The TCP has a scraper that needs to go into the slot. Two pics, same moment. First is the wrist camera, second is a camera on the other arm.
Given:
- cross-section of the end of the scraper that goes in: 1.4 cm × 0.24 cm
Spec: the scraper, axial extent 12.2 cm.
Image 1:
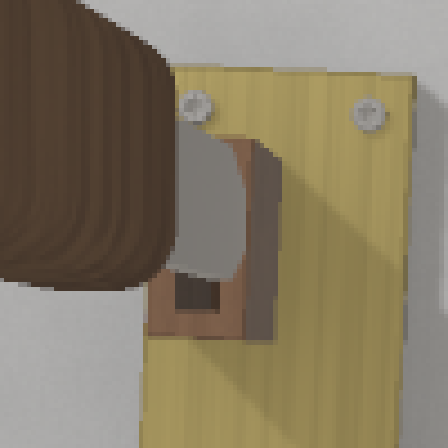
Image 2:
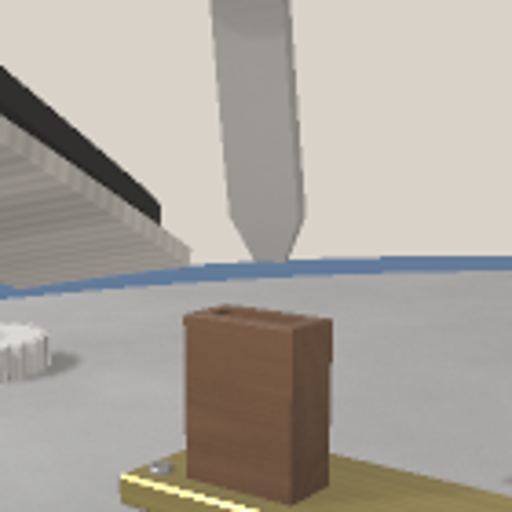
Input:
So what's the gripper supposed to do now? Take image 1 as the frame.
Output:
Tilt the scraper's rear end 8° right and 2° down in the image, pivoting on its leading end. Roll it 3° clockwise, as seen from its rear end. Move the scraper 6 mm left and 1 mm down in the image. Then push it straight in.
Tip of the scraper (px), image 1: (241, 220)
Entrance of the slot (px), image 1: (199, 237)
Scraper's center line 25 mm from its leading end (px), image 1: (173, 194)
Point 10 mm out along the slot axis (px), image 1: (185, 232)
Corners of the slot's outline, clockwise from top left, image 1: (180, 162), (225, 164), (218, 312), (173, 310)
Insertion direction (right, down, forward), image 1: [0.03, -0.01, 1.00]
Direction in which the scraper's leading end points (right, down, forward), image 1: [0.17, 0.03, 0.99]
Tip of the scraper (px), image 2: (271, 261)
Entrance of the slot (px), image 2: (257, 315)
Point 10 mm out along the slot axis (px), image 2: (258, 256)
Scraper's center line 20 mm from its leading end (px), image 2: (261, 146)
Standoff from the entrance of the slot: 8 mm
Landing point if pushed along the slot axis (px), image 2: (270, 309)
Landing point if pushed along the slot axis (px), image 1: (250, 225)
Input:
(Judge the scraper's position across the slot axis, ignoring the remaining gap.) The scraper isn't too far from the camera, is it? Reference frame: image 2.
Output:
Yes, it is.
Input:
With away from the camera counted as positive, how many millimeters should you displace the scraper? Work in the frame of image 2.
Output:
-6 mm
